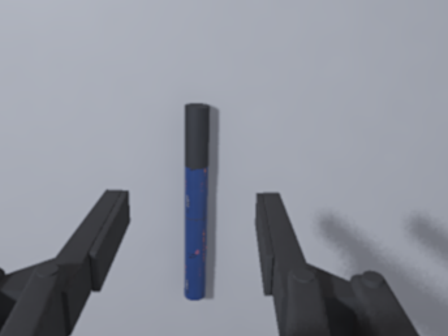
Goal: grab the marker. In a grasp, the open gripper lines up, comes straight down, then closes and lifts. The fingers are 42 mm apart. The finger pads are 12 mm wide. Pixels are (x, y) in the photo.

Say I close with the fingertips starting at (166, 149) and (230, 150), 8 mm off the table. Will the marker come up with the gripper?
Yes
